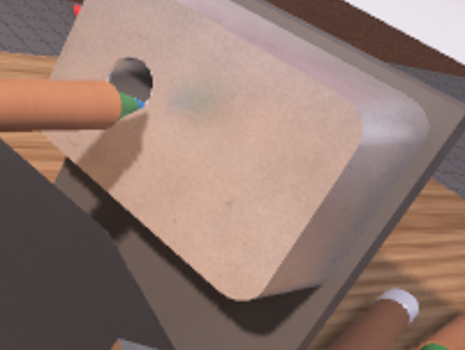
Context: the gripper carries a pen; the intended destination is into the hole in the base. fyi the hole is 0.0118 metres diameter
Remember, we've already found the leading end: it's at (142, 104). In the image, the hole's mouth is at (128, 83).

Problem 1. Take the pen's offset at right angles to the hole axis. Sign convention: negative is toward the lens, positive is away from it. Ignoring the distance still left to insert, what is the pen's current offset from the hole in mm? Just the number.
-7

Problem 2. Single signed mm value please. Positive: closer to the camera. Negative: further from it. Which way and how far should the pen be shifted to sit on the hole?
-7

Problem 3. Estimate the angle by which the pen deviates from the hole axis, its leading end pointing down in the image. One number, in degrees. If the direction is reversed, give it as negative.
0

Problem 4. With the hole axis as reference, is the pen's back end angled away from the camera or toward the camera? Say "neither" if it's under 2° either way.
neither

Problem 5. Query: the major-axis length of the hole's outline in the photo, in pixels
52 px

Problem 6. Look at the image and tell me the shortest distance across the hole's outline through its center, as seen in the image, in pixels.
43 px

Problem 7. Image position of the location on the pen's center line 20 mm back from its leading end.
(77, 105)

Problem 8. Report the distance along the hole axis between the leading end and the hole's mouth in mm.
4 mm

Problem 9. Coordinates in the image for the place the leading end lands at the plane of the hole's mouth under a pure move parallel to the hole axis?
(155, 104)

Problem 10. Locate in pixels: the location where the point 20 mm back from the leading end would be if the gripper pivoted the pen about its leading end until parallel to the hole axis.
(77, 105)
